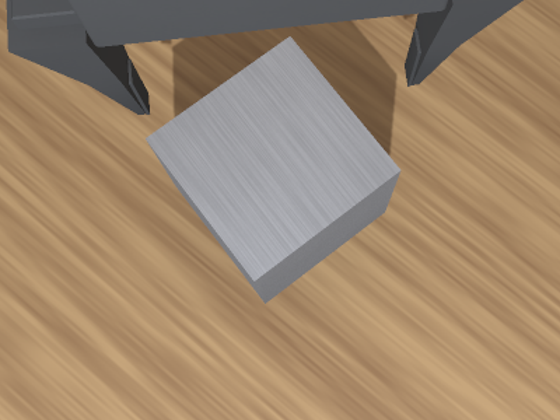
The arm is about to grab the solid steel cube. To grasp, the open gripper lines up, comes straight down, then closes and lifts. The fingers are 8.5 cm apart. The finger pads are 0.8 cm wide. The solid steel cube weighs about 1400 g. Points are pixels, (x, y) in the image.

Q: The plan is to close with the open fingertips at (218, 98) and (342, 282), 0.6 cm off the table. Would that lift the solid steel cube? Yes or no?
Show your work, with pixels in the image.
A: Way in: clear.
The fingers overlap it by 5.1 cm from their tips.
Width at the pads: 5.6 cm
Once gripped, the pads press on it head-on.
Weight: about 1400 g
Center of mass: (276, 179), 0.2 cm horizontally from the middle of where it's gripped
The pads can hold that.
Answer: Yes
